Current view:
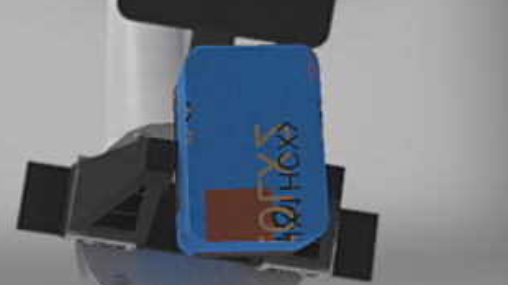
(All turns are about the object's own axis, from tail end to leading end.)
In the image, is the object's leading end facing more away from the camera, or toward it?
Toward
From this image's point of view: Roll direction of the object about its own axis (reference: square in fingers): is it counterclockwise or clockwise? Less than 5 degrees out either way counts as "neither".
Counterclockwise
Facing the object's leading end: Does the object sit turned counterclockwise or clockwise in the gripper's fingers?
Counterclockwise
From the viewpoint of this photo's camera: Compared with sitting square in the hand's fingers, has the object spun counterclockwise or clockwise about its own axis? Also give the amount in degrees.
Counterclockwise, 10 degrees
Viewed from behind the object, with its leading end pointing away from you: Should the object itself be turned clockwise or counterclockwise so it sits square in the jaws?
Counterclockwise
